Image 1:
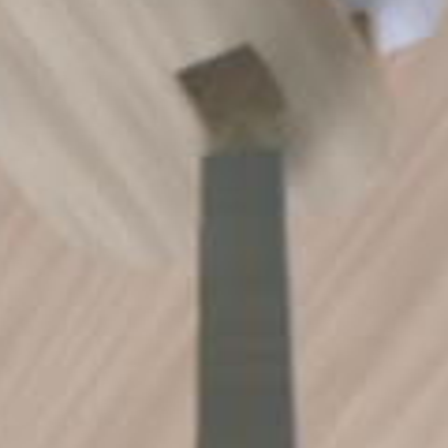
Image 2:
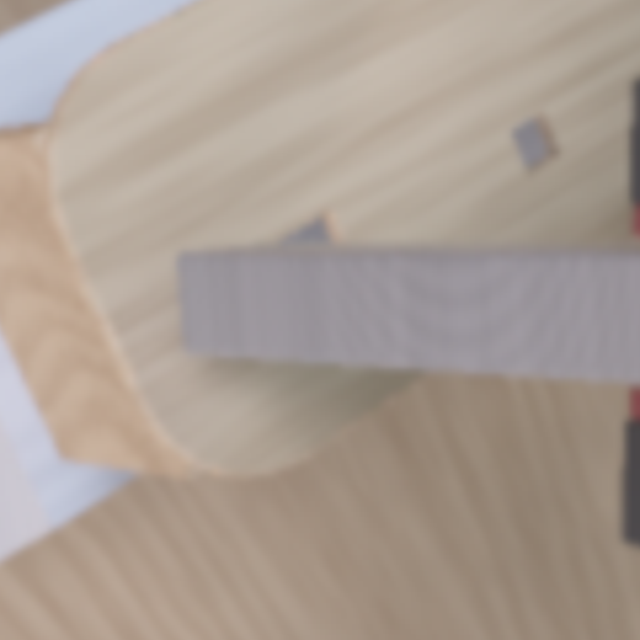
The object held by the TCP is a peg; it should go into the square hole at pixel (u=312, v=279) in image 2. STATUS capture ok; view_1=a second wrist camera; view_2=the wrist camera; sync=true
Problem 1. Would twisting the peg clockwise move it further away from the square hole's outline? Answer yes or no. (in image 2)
Yes

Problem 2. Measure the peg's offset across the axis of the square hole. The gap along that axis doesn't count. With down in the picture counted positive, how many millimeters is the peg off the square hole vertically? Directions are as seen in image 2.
1.6 mm

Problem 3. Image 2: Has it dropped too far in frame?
Yes

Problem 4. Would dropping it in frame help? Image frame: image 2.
No

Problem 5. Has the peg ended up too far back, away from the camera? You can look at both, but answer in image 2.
No

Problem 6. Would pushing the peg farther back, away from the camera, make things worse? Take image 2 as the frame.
No

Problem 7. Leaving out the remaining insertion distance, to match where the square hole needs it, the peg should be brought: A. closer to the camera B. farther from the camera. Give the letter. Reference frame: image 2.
B

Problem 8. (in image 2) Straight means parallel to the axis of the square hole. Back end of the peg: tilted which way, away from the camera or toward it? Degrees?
Away from the camera, 2°

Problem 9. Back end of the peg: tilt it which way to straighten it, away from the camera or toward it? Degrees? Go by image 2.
Toward the camera, 2°
